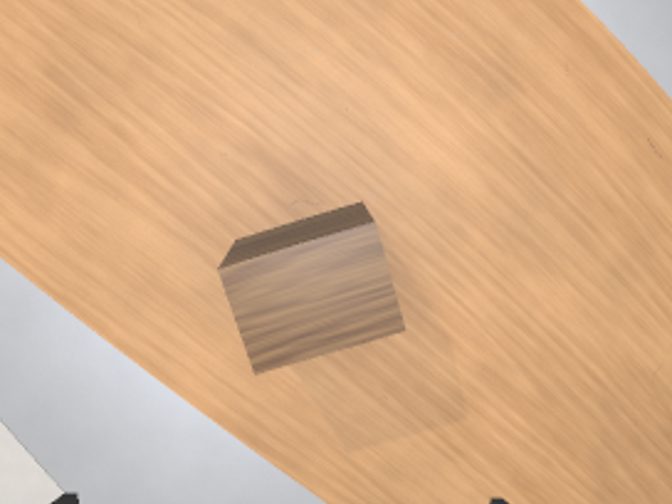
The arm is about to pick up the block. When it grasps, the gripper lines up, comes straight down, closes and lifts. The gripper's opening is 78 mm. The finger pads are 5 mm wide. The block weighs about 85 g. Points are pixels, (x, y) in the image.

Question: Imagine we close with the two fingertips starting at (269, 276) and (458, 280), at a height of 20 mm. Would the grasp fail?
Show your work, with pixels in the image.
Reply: Way in: a finger hits the block at (262, 307).
Answer: Yes
